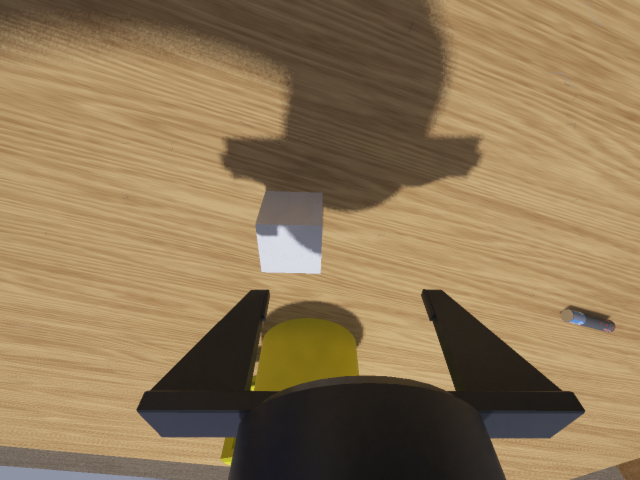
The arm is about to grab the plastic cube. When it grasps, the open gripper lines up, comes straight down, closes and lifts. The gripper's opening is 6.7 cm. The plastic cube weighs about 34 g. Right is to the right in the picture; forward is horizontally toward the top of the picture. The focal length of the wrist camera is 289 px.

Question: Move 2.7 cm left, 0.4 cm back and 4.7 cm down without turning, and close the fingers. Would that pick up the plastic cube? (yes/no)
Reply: yes
